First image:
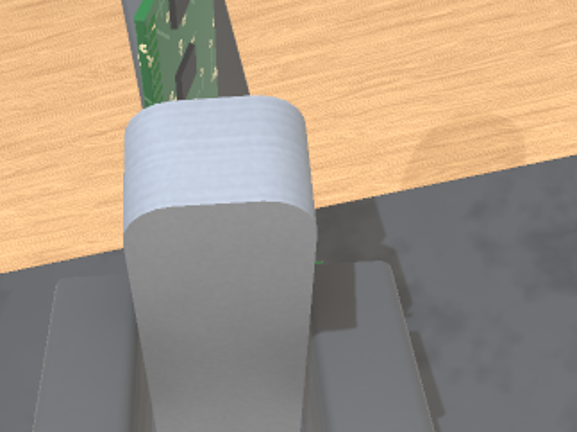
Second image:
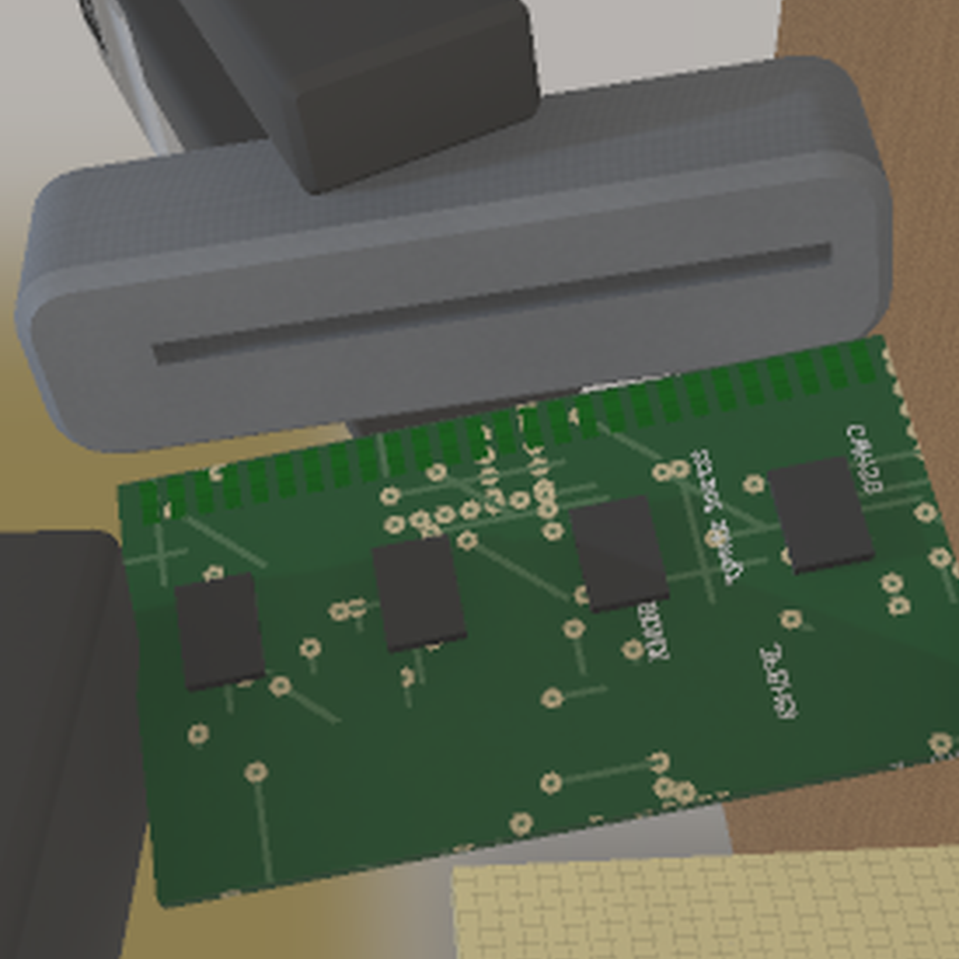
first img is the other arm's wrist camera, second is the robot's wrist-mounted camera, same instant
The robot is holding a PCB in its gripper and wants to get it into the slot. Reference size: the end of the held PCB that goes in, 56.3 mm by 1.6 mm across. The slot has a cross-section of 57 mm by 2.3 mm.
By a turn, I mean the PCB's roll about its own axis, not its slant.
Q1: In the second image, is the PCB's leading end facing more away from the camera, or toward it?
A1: away
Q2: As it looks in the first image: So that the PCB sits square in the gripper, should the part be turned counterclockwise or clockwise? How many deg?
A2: counterclockwise, 2.8°
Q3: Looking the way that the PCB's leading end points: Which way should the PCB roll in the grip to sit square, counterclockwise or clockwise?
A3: clockwise
